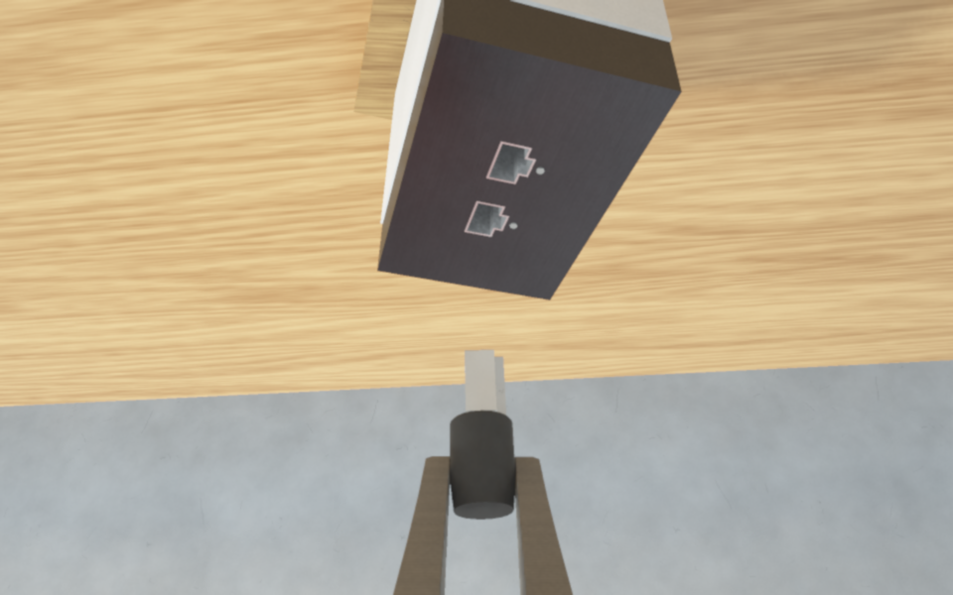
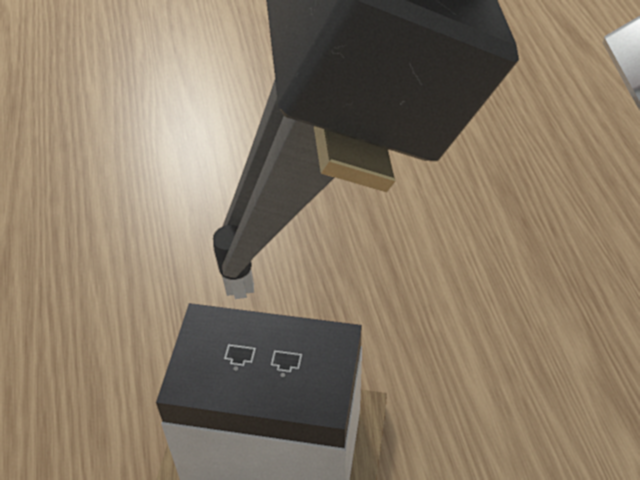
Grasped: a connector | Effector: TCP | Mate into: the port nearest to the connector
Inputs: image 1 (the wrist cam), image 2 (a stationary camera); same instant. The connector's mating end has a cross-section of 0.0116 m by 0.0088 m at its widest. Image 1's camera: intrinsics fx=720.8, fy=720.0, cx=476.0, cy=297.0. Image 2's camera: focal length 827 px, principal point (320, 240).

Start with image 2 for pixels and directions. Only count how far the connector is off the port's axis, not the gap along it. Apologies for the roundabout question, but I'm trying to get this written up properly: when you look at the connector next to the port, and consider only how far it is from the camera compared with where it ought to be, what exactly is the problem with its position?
It's too far from the camera
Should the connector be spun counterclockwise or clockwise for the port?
Clockwise
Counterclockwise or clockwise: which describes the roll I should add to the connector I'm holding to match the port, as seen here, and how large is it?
Clockwise, 16°.
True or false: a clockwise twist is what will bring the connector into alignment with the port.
True
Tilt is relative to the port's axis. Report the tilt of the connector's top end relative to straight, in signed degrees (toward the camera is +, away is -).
+2°
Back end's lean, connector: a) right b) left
b
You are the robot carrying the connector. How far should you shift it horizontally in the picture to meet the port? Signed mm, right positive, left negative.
-4.6 mm
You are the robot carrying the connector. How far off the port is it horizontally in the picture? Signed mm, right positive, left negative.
+4.6 mm
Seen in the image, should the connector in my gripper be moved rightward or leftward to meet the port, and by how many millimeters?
Leftward, 4.6 mm
